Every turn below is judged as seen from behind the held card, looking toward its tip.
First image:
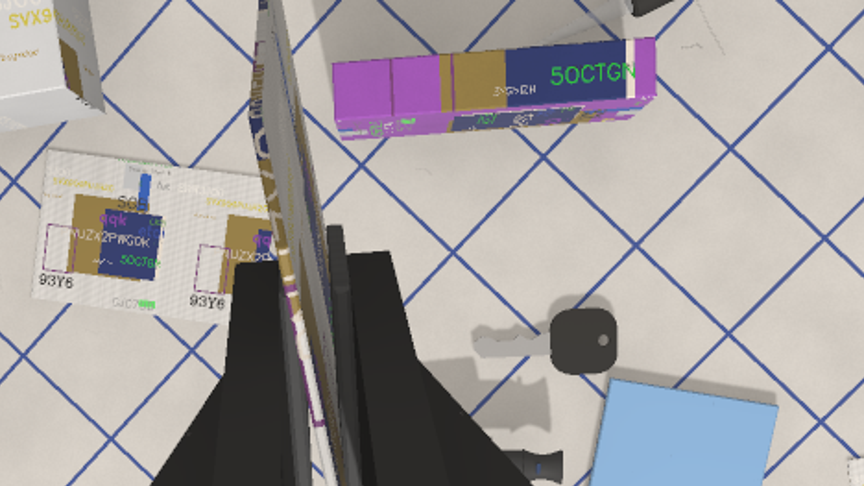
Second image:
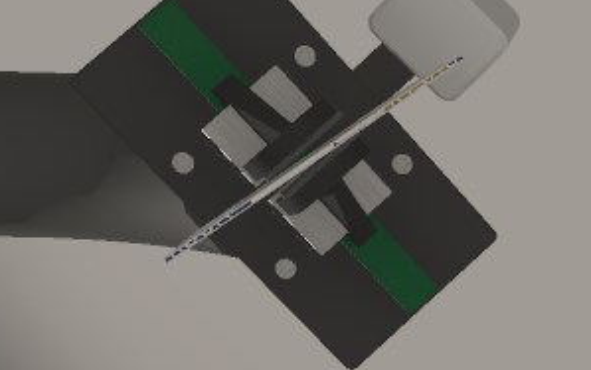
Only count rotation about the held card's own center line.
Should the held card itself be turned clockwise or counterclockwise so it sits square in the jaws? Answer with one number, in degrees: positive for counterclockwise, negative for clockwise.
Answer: -6.7

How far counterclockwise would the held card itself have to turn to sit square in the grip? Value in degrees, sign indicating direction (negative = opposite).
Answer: -6.7
